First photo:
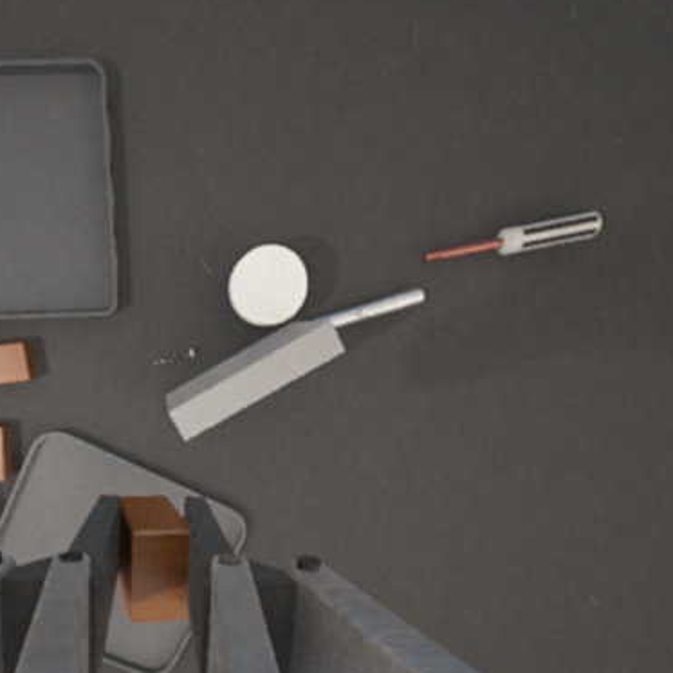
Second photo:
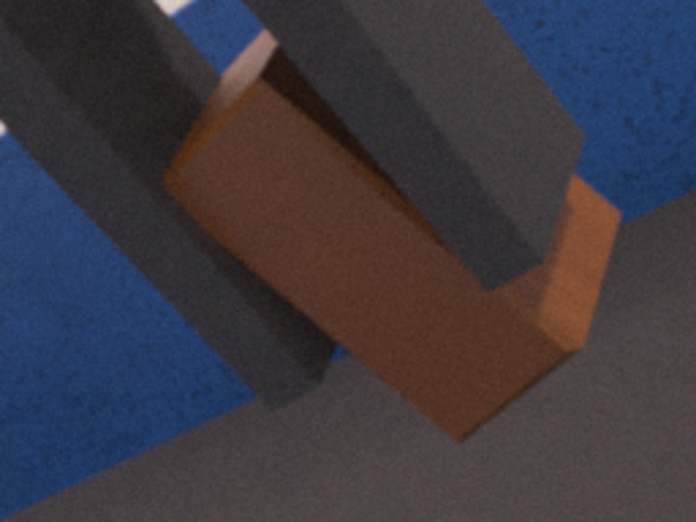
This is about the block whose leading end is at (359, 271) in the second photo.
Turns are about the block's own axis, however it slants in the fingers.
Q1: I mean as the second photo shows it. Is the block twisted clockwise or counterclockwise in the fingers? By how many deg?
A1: 11° counterclockwise
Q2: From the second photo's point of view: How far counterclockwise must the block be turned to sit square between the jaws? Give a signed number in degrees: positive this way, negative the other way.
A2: -11
